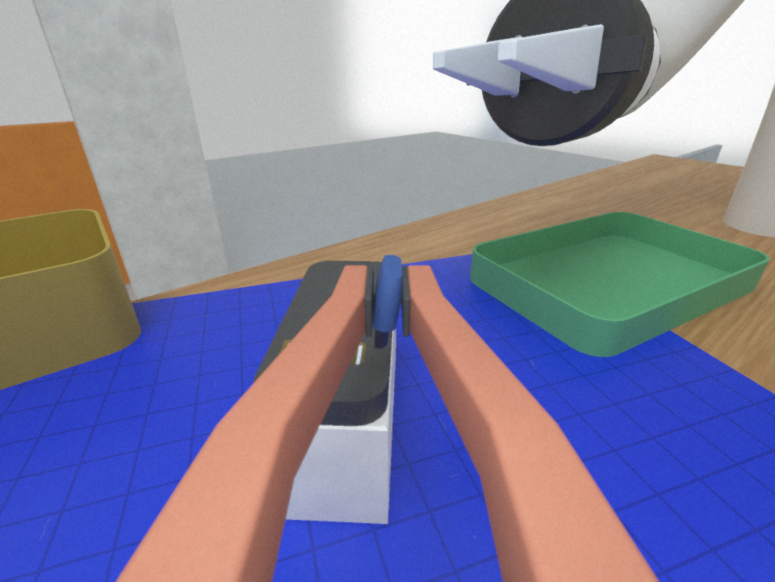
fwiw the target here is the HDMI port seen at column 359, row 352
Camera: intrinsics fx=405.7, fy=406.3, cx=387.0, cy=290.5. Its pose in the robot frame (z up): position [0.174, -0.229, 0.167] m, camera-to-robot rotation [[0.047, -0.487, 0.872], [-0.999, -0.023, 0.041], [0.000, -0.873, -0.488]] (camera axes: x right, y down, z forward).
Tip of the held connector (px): [380, 335]
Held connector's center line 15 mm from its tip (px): [386, 300]
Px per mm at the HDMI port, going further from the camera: 1.6
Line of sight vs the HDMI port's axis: 52 degrees
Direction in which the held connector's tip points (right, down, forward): [-0.14, 0.84, 0.53]
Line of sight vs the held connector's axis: 52 degrees
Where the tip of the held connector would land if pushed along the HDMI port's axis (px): [381, 371]

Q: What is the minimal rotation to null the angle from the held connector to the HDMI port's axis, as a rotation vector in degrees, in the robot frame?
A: [-8, 3, 0]

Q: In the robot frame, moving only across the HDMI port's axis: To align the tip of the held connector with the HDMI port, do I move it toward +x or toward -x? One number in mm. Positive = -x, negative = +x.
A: -11

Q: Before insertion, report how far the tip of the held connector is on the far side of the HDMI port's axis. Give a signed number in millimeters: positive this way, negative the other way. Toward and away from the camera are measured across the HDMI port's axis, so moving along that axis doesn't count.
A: -12

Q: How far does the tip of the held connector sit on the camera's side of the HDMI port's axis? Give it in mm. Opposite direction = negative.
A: 12

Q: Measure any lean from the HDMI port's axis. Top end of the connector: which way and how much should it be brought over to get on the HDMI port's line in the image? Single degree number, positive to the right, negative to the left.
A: -8°

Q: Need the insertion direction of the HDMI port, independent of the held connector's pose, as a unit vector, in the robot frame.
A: [0.00, 0.00, -1.00]

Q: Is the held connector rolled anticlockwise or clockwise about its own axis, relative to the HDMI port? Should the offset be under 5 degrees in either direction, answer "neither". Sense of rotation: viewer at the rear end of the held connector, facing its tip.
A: neither
